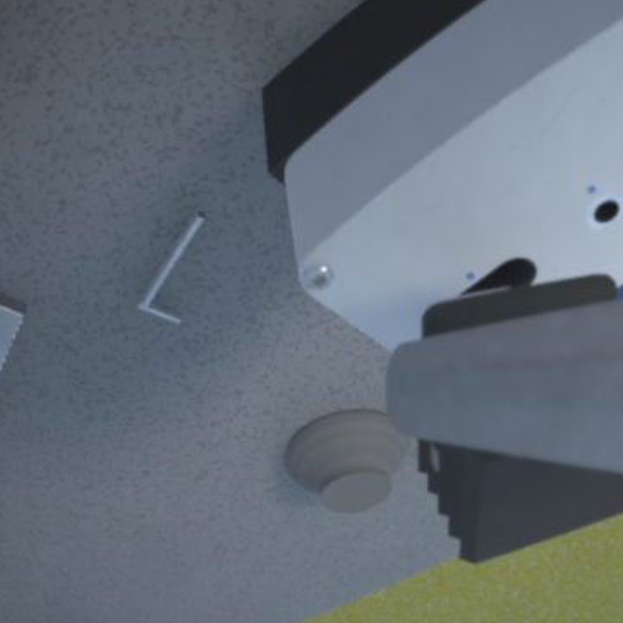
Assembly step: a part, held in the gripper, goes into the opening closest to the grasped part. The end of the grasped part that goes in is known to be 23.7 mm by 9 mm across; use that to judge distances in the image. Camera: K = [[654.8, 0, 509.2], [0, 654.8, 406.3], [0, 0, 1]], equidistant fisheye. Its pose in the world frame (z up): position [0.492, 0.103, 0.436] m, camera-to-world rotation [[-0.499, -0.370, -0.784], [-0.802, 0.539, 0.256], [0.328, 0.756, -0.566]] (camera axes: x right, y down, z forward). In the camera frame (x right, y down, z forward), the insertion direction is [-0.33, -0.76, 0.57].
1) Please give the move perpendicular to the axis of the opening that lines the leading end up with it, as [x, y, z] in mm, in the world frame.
[-8.3, -2.5, 0.0]
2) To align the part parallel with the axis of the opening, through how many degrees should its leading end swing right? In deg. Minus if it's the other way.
7
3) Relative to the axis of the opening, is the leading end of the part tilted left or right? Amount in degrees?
left, 7°
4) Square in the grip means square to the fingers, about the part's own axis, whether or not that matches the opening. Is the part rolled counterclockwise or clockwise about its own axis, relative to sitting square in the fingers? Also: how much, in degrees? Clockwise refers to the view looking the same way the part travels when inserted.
counterclockwise, 18°
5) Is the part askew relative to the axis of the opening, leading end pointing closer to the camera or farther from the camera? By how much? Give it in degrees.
farther, 4°
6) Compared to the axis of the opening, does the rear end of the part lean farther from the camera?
no
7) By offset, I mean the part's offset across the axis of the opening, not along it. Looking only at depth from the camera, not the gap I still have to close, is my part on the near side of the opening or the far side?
It's on the near side.
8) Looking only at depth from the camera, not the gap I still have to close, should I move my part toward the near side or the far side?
Toward the far side.
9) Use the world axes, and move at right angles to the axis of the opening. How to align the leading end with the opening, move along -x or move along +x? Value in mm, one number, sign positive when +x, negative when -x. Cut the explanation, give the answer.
-8.3
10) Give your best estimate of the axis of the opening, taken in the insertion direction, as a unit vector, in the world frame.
[0.00, 0.00, -1.00]
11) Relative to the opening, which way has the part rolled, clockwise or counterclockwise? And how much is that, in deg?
clockwise, 40°
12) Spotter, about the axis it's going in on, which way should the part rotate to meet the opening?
Counterclockwise
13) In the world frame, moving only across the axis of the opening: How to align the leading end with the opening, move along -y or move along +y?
-y
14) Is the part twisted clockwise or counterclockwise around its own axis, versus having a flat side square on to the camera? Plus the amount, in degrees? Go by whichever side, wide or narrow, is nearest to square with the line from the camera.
clockwise, 30°
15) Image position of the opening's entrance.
[489, 294]
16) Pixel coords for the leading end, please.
[474, 308]
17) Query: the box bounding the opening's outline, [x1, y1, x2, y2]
[446, 260, 532, 326]
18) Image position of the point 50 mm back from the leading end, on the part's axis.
[580, 465]
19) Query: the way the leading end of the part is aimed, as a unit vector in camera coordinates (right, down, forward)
[-0.42, -0.66, 0.62]
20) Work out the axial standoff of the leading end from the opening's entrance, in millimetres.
9.1 mm
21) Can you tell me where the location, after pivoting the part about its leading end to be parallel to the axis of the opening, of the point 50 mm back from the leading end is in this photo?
[555, 489]
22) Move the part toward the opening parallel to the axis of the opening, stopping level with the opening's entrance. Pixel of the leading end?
[463, 283]
